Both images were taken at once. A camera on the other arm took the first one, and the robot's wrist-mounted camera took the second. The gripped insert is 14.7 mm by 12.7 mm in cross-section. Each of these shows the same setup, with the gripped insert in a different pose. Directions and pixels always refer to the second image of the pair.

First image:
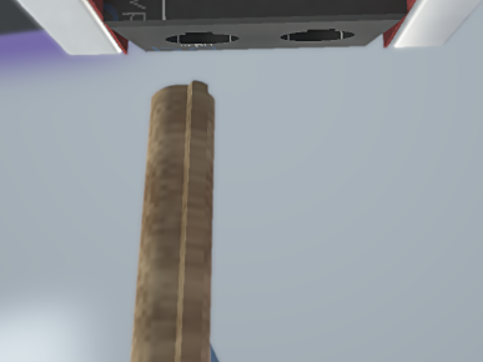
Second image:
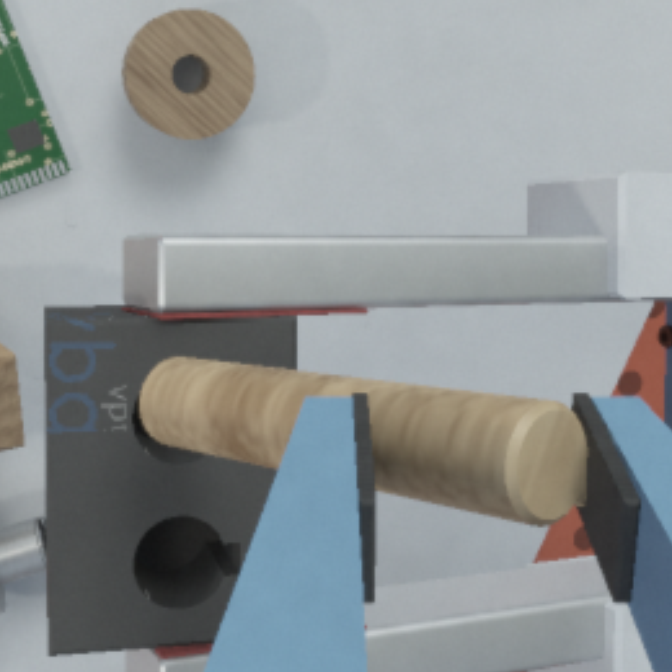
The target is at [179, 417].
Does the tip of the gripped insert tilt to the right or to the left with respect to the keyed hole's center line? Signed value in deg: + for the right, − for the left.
-27
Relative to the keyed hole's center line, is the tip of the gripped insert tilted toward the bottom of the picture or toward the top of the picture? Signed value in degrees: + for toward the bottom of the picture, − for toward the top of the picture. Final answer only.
0
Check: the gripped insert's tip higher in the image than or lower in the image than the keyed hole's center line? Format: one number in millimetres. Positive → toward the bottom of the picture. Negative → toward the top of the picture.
-4
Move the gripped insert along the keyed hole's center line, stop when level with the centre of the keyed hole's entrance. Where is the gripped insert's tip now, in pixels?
[166, 391]
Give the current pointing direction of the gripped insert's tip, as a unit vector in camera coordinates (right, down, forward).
[-0.65, -0.02, 0.76]

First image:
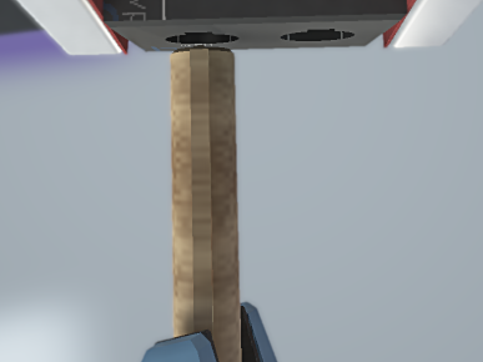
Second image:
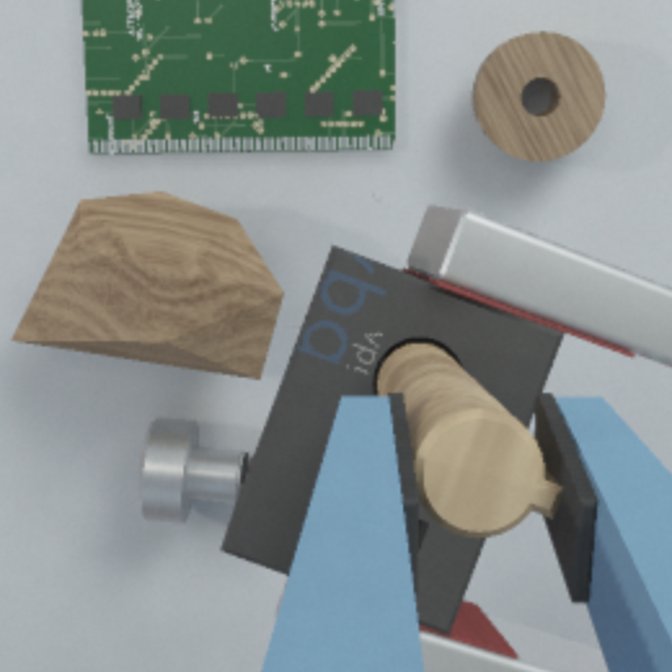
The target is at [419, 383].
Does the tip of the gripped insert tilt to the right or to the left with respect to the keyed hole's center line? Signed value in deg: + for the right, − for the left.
-1
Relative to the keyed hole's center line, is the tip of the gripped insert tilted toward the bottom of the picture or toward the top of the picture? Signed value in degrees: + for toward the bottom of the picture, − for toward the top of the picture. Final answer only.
0
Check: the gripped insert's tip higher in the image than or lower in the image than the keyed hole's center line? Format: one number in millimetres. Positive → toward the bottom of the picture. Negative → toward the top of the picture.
0
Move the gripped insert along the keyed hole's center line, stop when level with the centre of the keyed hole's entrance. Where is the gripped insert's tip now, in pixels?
[417, 382]
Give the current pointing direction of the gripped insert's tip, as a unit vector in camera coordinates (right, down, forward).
[-0.01, -0.05, 1.00]

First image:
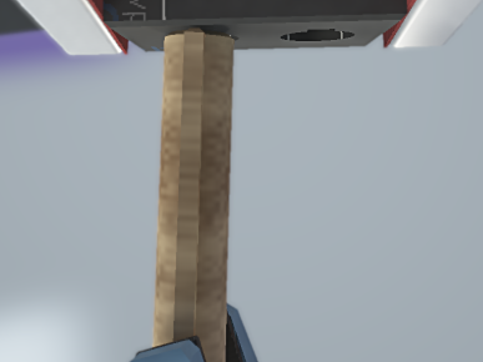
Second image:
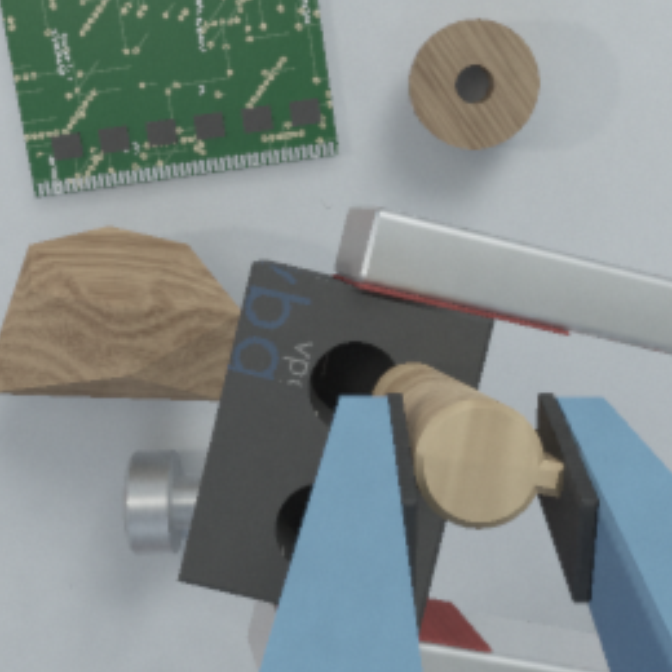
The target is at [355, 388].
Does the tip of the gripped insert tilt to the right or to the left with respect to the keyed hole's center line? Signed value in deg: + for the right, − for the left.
-1
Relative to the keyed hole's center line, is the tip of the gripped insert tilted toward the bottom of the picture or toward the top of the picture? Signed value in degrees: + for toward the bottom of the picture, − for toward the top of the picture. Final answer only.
3
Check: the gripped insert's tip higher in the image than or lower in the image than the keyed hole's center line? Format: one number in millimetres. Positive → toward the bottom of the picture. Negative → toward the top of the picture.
2
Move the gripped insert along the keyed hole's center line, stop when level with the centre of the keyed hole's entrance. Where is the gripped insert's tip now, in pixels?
[412, 403]
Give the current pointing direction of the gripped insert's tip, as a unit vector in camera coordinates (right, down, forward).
[-0.02, 0.01, 1.00]

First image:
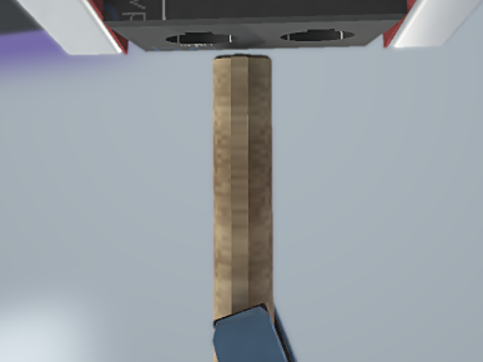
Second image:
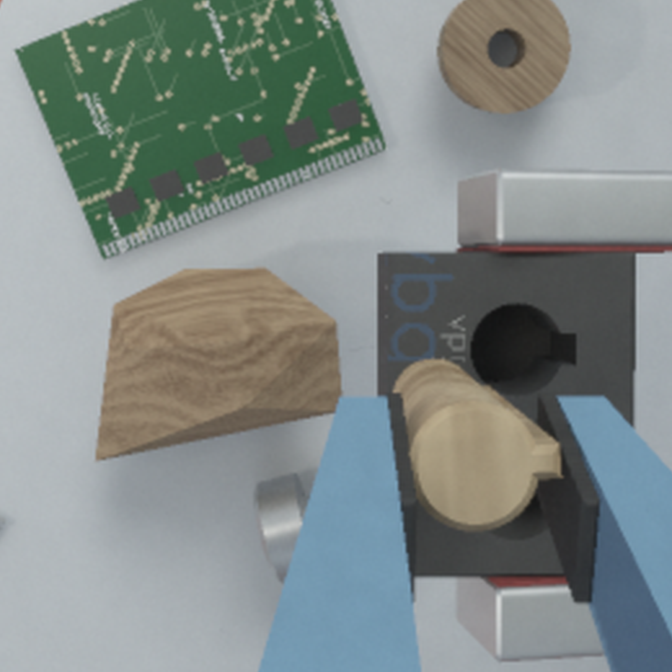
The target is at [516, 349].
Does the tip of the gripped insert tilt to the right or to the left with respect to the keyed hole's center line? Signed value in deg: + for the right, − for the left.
2
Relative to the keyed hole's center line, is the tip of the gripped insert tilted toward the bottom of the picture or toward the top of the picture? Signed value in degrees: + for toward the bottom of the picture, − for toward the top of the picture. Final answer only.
1
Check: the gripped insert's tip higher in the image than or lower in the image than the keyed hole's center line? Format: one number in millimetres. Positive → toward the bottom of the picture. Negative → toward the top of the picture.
7
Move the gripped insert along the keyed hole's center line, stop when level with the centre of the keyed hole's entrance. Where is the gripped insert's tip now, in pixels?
[432, 398]
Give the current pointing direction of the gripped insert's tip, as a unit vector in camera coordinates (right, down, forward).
[0.03, 0.00, 1.00]

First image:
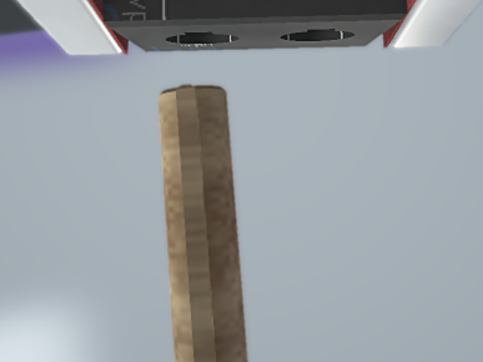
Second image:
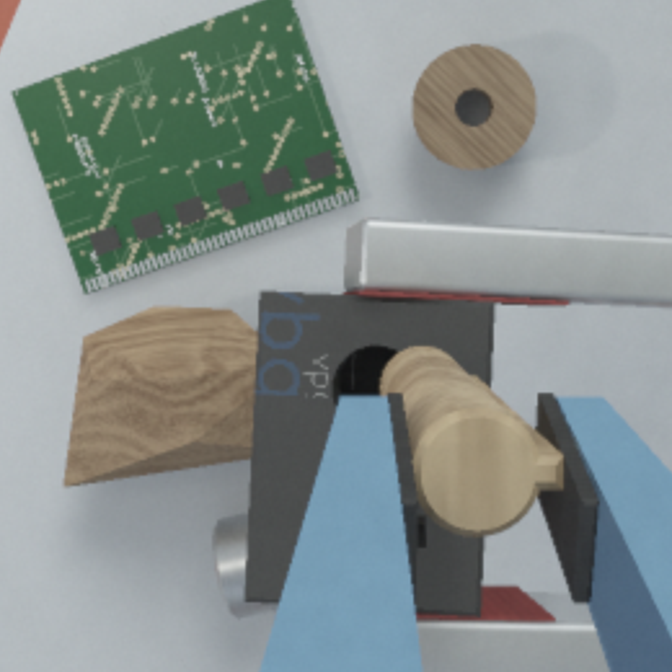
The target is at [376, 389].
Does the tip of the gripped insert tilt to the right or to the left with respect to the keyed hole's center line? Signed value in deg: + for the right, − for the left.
-4
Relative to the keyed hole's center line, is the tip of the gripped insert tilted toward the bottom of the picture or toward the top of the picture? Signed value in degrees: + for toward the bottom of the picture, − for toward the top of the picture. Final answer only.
-4
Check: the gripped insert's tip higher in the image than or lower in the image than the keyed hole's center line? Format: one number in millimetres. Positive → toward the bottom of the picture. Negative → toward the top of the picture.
-1
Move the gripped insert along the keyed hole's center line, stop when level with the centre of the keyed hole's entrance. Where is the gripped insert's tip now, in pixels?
[420, 383]
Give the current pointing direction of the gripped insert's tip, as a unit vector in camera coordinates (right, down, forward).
[0.00, -0.04, 1.00]

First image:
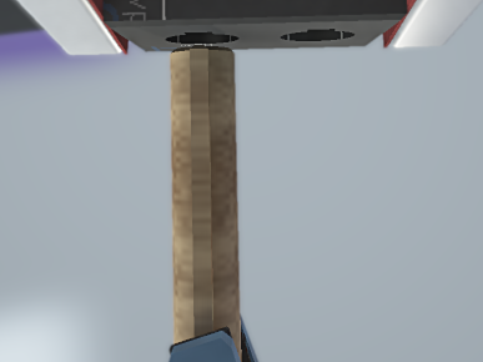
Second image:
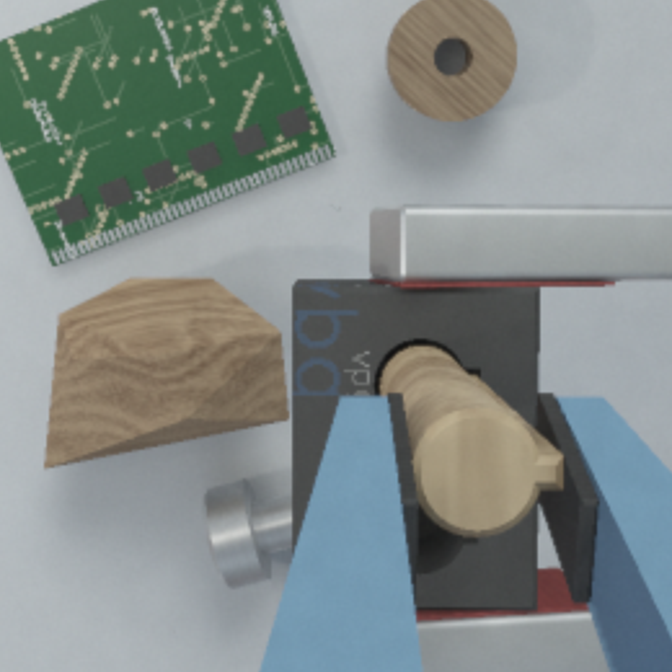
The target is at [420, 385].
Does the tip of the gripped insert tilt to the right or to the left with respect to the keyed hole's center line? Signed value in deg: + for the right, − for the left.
0
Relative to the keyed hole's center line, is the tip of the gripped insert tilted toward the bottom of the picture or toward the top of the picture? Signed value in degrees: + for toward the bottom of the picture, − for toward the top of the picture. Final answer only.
0
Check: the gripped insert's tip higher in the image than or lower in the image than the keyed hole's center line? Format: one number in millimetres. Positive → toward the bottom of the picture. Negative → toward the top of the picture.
0
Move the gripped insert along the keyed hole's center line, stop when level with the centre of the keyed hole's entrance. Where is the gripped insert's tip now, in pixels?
[420, 385]
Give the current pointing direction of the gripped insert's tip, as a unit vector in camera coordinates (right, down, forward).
[0.00, -0.04, 1.00]
